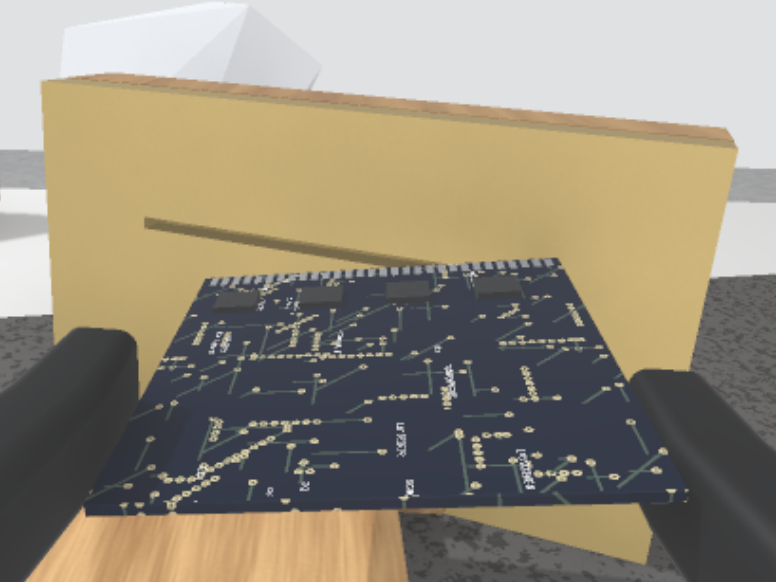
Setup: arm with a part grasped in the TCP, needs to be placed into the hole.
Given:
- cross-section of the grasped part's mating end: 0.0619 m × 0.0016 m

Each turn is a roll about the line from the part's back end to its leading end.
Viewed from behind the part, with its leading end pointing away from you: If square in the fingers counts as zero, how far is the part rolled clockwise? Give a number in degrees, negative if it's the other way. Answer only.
-8

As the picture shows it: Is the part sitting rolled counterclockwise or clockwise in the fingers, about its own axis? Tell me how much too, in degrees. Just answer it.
counterclockwise, 8 degrees

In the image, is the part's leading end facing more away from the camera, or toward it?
away
